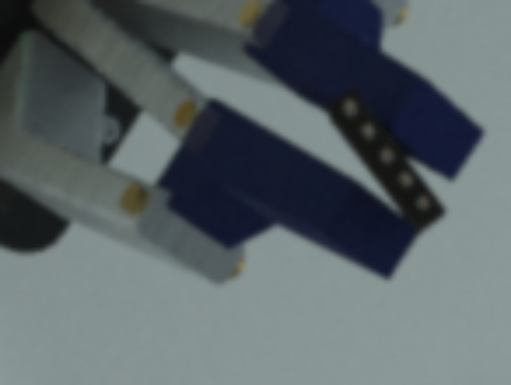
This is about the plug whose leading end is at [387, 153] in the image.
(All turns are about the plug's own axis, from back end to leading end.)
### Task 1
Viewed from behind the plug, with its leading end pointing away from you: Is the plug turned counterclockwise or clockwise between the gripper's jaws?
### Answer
Counterclockwise

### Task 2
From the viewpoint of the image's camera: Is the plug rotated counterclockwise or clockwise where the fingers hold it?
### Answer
Clockwise

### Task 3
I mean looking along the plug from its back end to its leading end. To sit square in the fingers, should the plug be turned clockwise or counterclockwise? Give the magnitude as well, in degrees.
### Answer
Clockwise, 18°

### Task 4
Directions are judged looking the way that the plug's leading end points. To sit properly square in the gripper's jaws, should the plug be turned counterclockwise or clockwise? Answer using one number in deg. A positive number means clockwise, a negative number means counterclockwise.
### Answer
18
